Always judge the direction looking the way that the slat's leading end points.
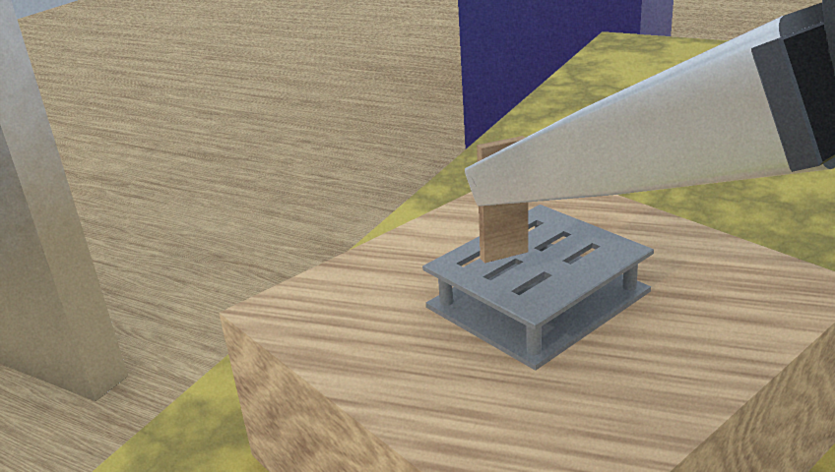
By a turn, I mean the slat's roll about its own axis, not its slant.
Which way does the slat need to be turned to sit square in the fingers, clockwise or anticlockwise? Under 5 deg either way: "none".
Anticlockwise

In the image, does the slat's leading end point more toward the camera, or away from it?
Away

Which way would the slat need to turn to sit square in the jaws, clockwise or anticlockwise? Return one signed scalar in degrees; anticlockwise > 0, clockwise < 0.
18
